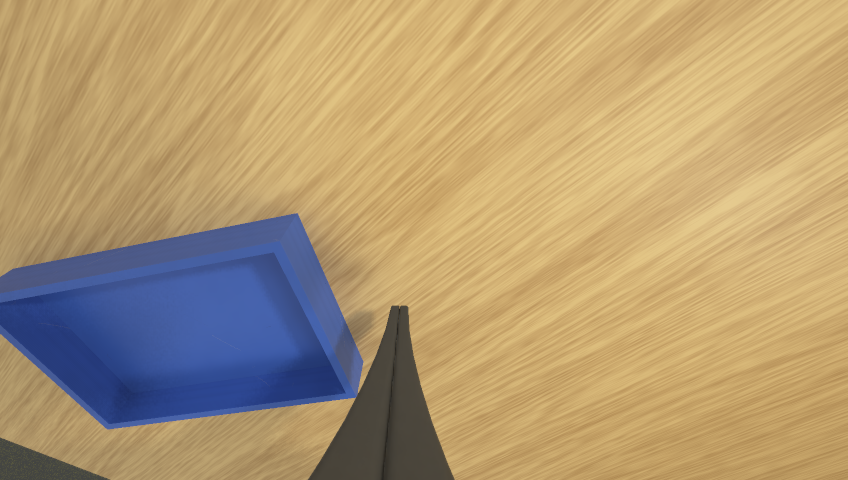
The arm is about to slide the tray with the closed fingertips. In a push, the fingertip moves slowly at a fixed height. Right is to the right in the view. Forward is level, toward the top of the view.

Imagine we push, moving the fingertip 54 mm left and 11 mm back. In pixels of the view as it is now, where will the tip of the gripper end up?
[273, 331]

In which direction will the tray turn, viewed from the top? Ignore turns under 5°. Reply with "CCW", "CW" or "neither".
neither
